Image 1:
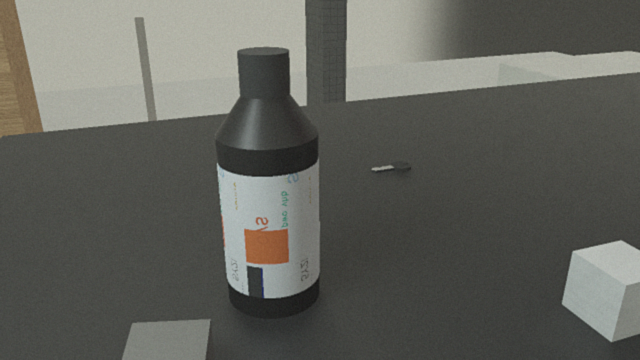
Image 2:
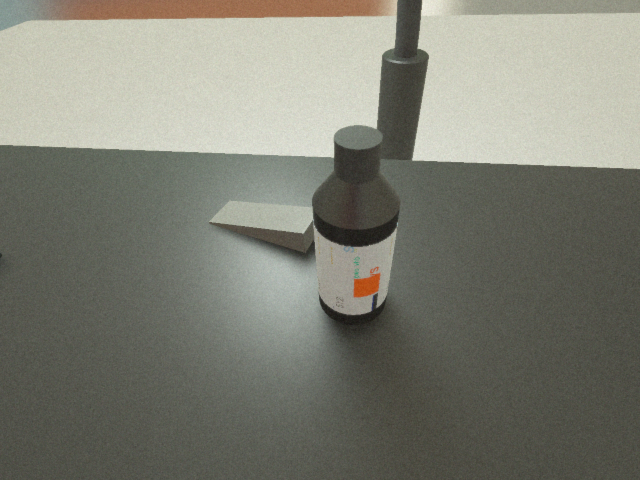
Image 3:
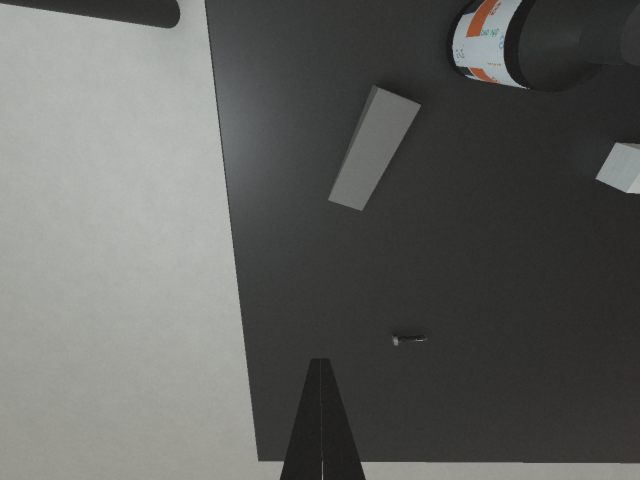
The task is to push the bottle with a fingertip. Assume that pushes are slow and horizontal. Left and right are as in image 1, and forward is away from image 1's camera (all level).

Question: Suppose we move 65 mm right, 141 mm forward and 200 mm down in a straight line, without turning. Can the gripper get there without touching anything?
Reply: No.
